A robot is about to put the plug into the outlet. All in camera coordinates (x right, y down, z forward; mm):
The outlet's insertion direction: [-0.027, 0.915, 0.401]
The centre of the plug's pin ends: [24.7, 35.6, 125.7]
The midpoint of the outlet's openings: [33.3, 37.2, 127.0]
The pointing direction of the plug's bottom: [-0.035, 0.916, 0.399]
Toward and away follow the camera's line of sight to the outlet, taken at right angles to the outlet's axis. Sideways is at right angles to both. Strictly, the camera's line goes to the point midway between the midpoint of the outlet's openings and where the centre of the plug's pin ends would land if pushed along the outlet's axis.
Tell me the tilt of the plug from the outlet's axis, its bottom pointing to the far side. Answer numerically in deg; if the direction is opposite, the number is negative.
0
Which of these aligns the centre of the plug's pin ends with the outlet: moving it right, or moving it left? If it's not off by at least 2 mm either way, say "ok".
Right
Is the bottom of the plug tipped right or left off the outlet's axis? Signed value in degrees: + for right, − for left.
0
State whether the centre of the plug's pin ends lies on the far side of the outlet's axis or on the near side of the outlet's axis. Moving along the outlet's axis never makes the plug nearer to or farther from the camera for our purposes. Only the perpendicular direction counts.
Near side
